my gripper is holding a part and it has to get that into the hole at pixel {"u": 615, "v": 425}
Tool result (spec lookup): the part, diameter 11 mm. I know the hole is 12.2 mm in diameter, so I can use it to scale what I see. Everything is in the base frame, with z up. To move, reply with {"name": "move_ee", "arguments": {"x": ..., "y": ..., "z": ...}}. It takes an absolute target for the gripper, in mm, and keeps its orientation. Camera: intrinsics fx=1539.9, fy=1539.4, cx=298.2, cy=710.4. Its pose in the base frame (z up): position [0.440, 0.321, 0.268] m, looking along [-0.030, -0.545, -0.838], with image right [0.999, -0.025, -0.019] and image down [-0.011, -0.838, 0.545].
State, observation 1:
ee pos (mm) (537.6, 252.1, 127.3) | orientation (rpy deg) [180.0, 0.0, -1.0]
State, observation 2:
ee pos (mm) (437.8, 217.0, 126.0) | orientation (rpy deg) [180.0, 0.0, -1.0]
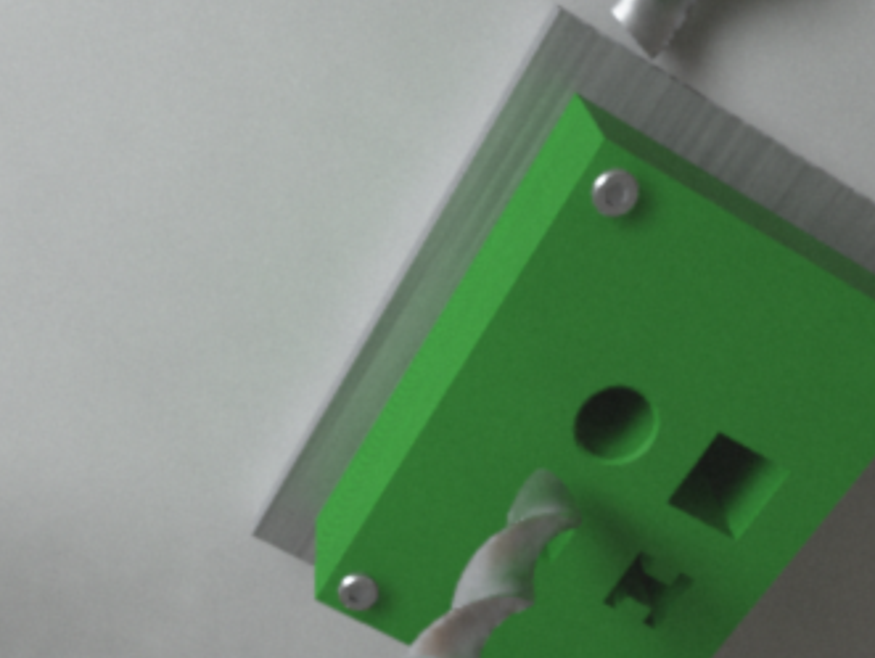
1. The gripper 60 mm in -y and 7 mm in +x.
{"name": "move_ee", "arguments": {"x": 444.8, "y": 157.0, "z": 126.0}}
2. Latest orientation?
[180.0, 0.0, -1.0]
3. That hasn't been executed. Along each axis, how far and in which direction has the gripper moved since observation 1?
(-99.8, -35.1, -1.3)
